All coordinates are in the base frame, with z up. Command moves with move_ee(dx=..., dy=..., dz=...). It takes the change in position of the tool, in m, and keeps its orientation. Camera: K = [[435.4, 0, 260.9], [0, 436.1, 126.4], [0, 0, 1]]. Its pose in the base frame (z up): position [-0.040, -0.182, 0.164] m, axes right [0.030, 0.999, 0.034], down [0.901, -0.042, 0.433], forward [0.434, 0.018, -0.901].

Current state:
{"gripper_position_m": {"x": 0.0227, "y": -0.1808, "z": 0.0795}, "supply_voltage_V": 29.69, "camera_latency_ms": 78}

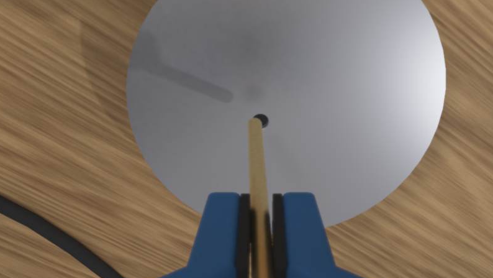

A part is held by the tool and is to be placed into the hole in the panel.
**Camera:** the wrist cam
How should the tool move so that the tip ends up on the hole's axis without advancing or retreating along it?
move_ee(dx=0.0049, dy=0.0021, dz=0.0000)

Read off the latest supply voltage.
29.69 V
